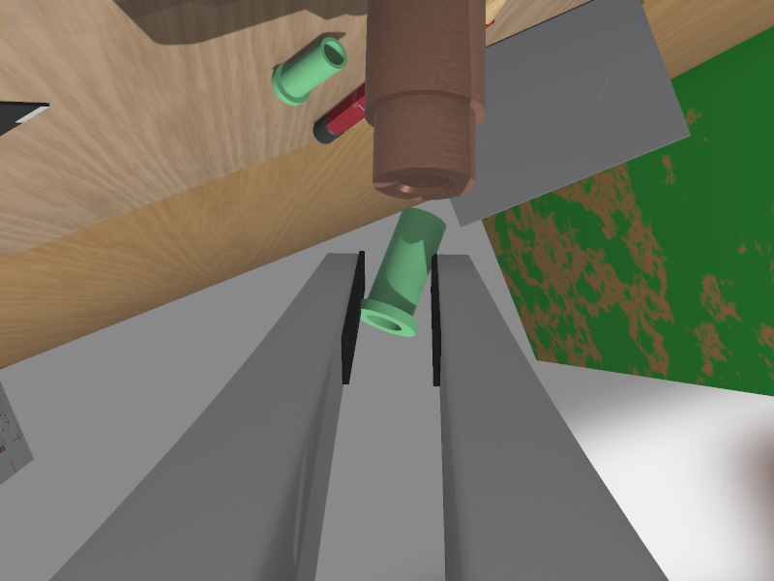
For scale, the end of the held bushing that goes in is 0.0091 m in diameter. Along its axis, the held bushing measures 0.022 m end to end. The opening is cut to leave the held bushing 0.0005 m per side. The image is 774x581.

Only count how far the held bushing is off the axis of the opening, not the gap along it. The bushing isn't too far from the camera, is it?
No, it isn't.
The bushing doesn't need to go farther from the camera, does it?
Yes, it does.
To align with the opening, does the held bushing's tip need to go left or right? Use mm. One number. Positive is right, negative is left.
-0.1
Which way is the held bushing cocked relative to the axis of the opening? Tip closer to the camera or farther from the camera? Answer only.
farther
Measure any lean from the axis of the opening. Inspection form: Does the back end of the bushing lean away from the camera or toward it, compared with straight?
The back end leans 7° toward the camera.
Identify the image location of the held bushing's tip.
[424, 219]
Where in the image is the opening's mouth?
[423, 184]
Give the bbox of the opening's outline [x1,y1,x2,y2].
[398, 176, 449, 192]
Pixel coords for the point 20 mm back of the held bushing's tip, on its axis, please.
[387, 314]
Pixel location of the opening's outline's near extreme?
[423, 176]
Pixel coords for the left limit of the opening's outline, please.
[398, 184]
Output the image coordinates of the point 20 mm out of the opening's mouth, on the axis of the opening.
[422, 284]
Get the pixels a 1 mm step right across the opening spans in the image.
5.1
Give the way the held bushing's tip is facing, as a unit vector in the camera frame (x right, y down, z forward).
[0.35, -0.90, 0.27]
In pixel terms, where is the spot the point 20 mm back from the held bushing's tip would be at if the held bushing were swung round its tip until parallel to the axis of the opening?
[422, 323]
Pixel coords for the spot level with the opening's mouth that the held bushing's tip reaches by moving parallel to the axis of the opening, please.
[424, 180]
